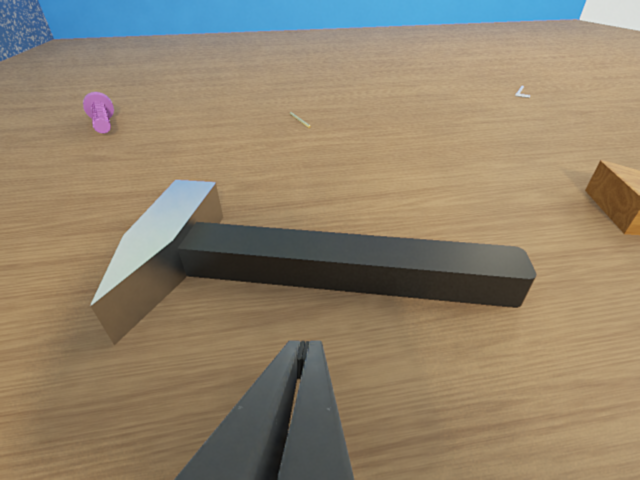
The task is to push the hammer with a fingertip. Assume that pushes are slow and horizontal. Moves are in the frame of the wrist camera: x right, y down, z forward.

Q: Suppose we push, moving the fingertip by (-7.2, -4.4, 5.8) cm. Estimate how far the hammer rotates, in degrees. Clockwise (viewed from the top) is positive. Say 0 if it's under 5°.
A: -7

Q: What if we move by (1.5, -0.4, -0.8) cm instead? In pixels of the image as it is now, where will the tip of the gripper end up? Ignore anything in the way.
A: (340, 345)

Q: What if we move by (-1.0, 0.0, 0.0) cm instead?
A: (283, 349)
